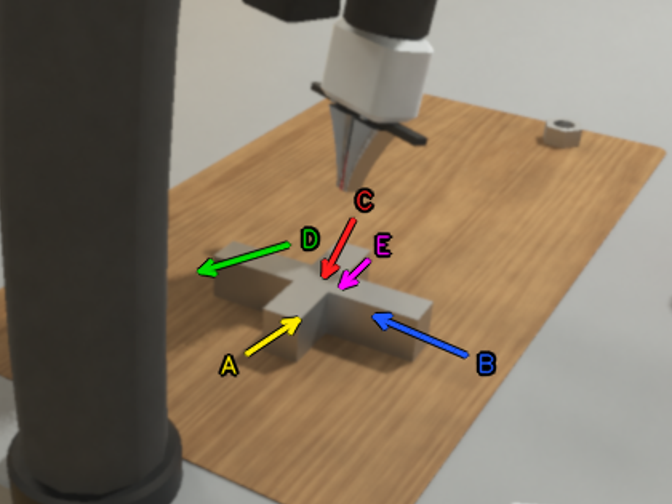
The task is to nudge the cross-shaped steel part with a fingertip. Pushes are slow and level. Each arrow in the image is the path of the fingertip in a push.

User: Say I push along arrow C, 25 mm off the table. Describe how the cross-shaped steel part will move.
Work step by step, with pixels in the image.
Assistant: The push goes from (353, 220) to (324, 275).
In the image, it goes mostly down.
The center of mass is at (318, 298). Projected to the push's height, it's at (319, 286).
The push's line passes through the center of mass.
Pushing down, through the center of mass, slides it with almost no turn.
Answer: It slides along with almost no turn.
